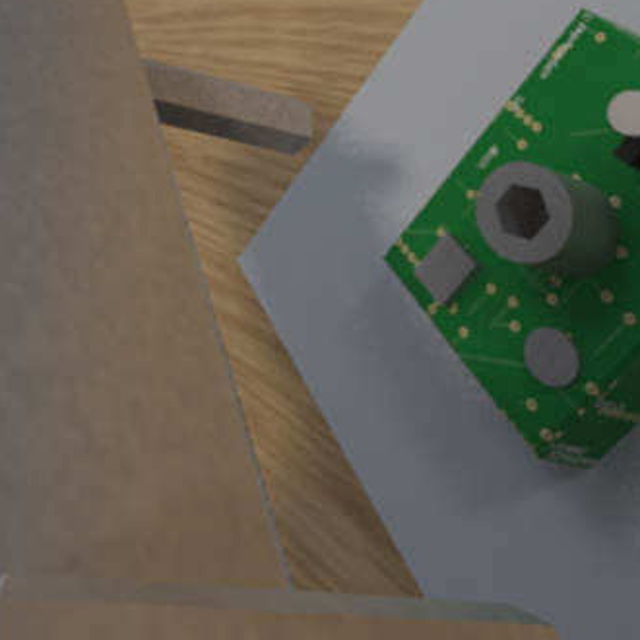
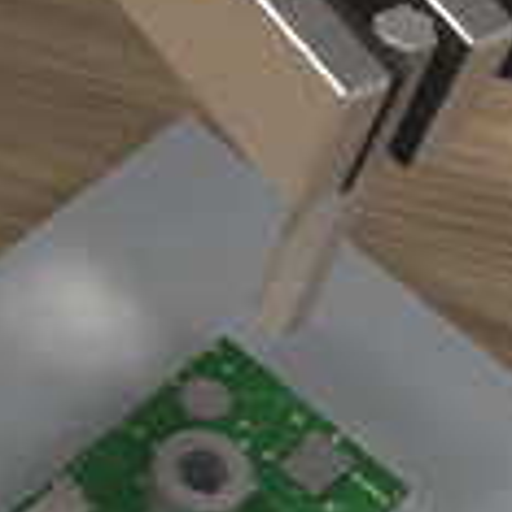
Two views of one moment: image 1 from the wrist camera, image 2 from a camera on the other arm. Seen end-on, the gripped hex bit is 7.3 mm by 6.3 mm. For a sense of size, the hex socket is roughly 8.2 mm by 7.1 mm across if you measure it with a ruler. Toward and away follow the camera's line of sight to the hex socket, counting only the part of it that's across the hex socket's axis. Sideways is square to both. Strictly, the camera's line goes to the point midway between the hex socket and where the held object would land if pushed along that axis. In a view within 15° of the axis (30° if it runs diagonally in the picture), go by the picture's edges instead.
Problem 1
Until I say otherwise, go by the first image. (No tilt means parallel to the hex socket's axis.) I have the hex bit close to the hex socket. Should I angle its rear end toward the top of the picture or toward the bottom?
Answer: Top
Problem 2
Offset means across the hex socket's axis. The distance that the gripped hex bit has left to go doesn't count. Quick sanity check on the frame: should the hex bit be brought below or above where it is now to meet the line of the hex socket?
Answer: Below
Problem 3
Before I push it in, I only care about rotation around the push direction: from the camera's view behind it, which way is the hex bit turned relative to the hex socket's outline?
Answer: Clockwise
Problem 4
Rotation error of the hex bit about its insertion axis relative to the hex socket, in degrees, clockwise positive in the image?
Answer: +14
